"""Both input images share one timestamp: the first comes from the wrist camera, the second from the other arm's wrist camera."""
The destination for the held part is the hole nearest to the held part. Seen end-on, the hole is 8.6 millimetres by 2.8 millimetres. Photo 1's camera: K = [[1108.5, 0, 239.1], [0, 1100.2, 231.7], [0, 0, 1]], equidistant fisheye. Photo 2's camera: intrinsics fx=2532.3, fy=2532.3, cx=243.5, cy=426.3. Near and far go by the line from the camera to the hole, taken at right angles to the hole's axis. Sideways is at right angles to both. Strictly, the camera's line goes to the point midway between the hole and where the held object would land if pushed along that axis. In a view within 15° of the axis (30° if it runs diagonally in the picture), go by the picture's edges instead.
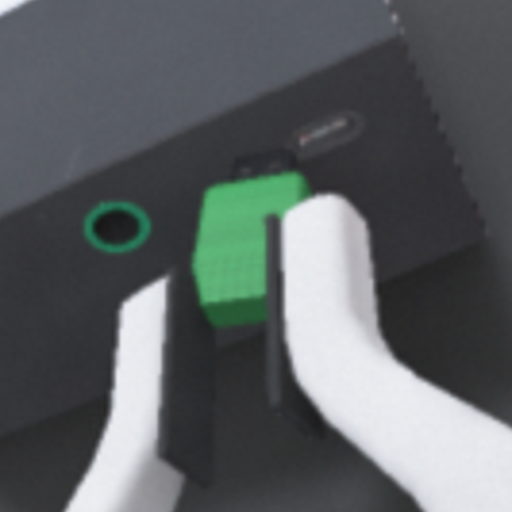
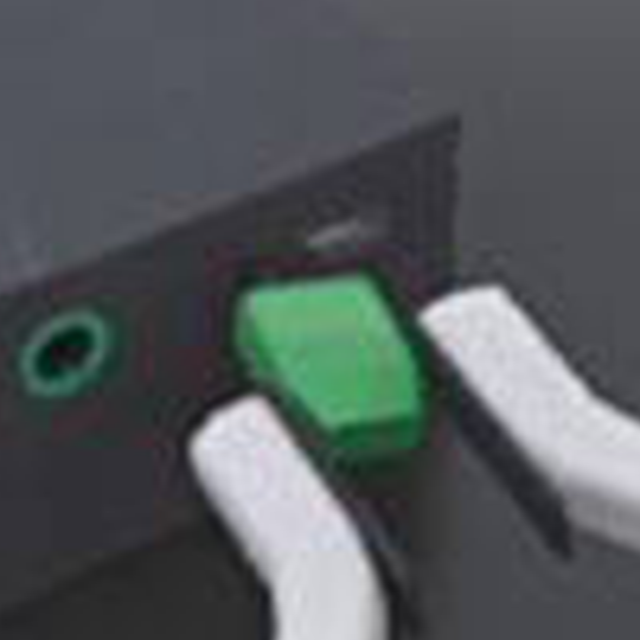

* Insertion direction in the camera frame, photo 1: [-0.11, -0.65, 0.75]

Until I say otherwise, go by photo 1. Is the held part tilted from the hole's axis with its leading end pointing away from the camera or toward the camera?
Toward

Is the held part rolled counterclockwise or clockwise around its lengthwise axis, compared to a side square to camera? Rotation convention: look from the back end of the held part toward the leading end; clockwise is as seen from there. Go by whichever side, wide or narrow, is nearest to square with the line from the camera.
Counterclockwise
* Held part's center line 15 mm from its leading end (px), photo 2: (330, 362)
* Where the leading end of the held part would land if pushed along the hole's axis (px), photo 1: (264, 153)

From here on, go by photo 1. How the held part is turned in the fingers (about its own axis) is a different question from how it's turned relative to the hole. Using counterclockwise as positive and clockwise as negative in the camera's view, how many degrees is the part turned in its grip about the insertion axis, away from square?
-19°

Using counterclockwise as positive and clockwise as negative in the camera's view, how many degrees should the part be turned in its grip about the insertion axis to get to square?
+19°
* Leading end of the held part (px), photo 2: (275, 264)
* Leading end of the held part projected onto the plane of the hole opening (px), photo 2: (269, 258)

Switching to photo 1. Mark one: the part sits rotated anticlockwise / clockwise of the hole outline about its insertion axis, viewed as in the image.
clockwise

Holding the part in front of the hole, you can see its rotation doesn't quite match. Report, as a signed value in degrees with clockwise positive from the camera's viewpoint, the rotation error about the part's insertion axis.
+7 degrees
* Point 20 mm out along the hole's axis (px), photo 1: (354, 235)
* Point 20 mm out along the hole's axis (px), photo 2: (461, 353)
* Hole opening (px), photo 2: (340, 239)
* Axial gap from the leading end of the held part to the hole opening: 1.0 mm

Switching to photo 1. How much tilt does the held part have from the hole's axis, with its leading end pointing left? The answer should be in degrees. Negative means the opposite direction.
-13
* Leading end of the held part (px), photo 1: (265, 157)
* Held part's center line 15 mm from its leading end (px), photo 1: (254, 242)
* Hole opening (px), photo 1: (324, 134)

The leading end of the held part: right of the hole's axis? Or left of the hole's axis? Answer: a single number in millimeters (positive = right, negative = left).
-8.1

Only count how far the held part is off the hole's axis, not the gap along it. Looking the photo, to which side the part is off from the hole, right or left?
Left

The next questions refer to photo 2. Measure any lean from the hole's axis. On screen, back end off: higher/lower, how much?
Lower, 11°

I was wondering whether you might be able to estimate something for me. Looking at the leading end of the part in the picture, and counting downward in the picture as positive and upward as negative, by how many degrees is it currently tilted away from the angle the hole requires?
-11°
